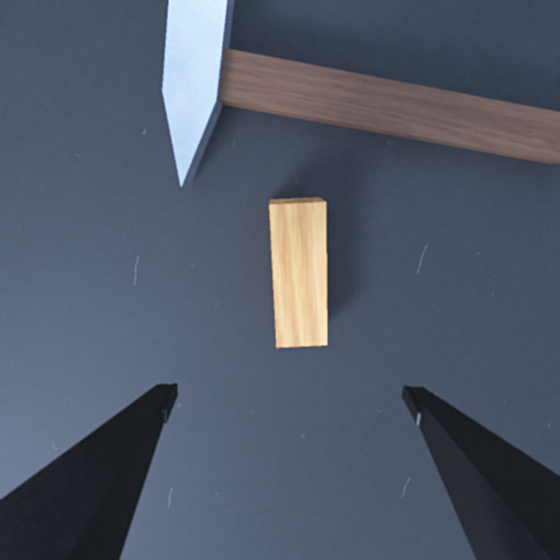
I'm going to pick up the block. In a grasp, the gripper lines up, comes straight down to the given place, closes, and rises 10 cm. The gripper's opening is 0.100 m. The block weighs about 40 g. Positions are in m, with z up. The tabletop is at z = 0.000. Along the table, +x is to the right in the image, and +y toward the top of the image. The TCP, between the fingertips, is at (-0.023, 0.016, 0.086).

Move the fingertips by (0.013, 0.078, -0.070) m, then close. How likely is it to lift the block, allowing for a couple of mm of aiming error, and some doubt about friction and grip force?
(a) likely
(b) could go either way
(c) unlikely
b

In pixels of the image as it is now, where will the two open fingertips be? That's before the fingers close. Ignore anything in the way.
(220, 195) and (399, 199)

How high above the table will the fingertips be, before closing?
0.016 m

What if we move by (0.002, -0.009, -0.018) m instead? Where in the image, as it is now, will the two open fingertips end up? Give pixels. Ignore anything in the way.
(192, 384) and (392, 386)
